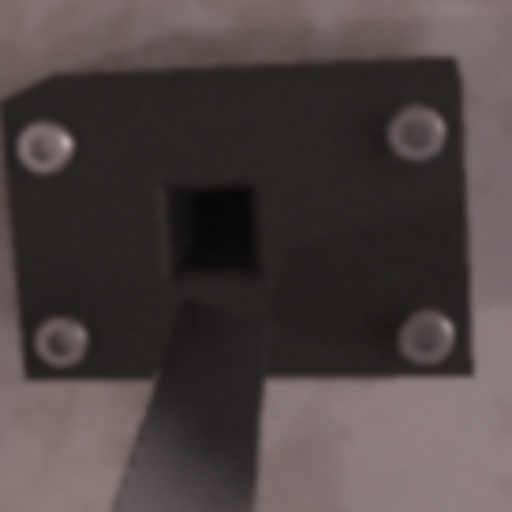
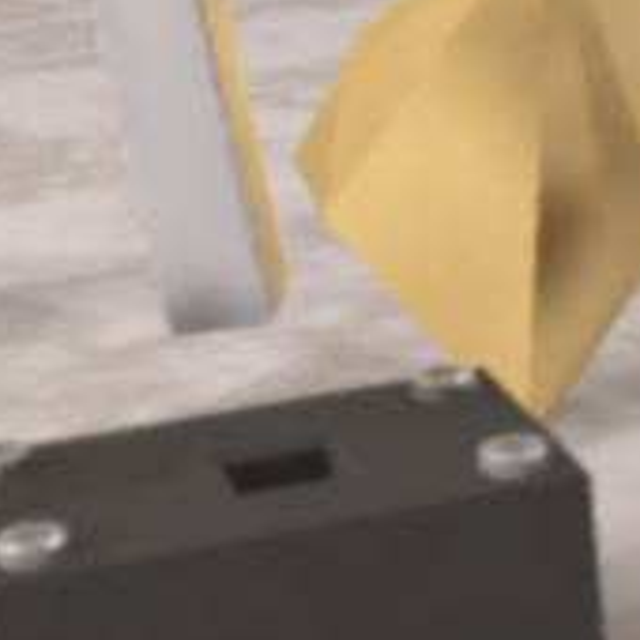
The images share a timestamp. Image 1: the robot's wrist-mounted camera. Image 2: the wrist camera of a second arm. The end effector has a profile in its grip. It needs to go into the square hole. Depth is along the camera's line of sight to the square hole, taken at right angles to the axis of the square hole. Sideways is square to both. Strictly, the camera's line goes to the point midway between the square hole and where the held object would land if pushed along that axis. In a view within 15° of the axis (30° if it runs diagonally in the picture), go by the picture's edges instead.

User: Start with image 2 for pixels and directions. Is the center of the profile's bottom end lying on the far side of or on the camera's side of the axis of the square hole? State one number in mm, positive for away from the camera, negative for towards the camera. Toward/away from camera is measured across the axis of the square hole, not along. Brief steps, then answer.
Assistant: Image 2: tip at (229,309), square hole at (284,464)
Image 1: tip at (212,354), square hole at (209,232)
Let g be the gap along the axis, d the offset away from image 2's camera, and s the offset to the right in image 2
s ≈ -3.3 mm
In image 2 it looks 15.0 mm out along the axis: 0.94 g + 0.34 d = 15.0
In image 1 it looks 11.2 mm out along the axis: 0.31 g + 0.87 d + 0.39 s = 11.2
Solving: g = 12.4 mm, d = 9.9 mm
=> 9.9
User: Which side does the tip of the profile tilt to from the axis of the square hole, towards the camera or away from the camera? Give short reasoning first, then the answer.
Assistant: If it were straight, the profile would be seen about 74° from end-on
It's seen about 69° from end-on
Its back end leans 74 - 69 = 5° towards the camera, so its tip points away from the camera
=> Away
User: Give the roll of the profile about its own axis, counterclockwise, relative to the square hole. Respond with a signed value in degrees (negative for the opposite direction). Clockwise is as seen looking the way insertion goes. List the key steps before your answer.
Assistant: Across its tip, its midline runs from (177,315) to (281,303)
Matched to the square hole, that would run from (177,323) to (281,296)
So it's rolled about 23° clockwise
=> -23
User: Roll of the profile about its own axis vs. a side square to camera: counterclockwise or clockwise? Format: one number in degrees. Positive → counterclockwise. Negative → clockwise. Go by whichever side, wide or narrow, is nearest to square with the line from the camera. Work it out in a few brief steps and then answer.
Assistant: Across its tip, its midline runs from (177,315) to (281,303)
Square to the camera, that would run from (176,320) to (282,298)
So it's rolled about 15° clockwise
=> -15
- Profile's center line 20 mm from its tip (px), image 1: (199,415)
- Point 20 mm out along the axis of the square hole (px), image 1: (178,284)
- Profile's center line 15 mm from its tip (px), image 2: (195,159)
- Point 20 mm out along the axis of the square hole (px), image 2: (258,255)
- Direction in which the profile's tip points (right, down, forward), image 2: [0.14, 0.88, 0.45]
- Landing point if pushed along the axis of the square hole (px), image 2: (245,433)
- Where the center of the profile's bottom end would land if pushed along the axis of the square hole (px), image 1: (228,316)
